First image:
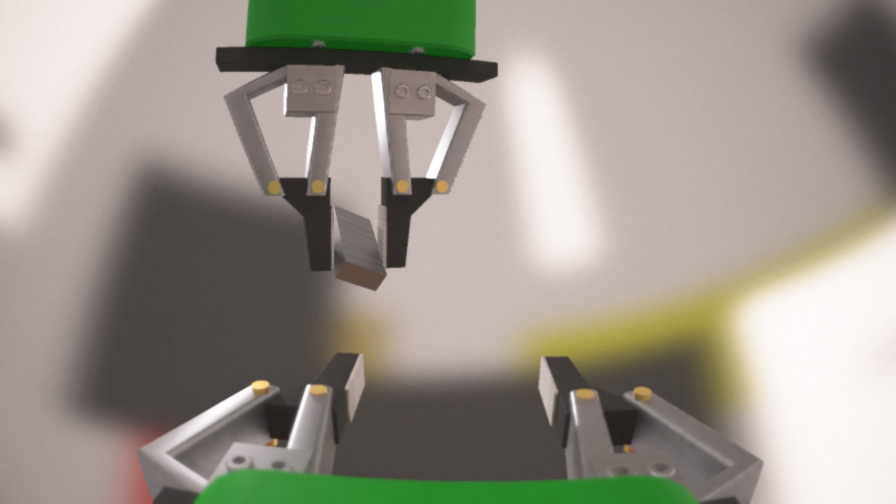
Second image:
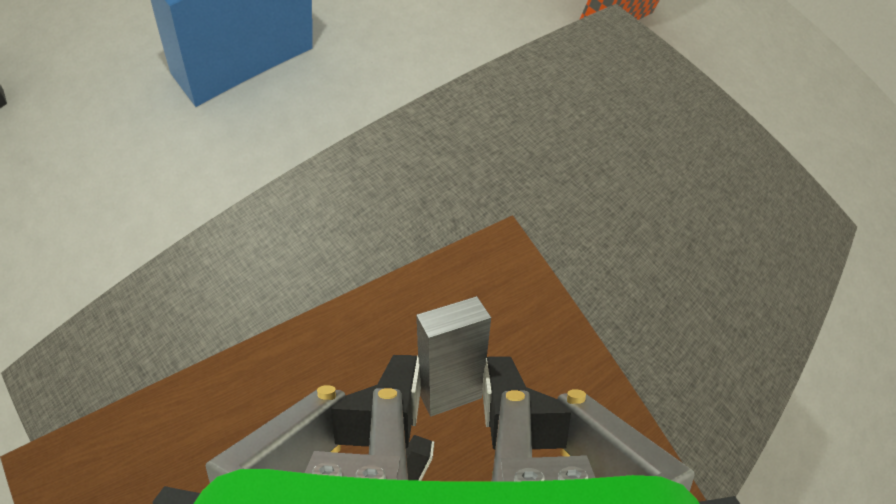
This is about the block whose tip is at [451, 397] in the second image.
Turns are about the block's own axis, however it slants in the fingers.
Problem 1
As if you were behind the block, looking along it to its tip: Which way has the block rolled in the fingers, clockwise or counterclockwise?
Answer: Counterclockwise
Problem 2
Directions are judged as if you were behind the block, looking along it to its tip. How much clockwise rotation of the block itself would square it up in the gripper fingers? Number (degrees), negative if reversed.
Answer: 25
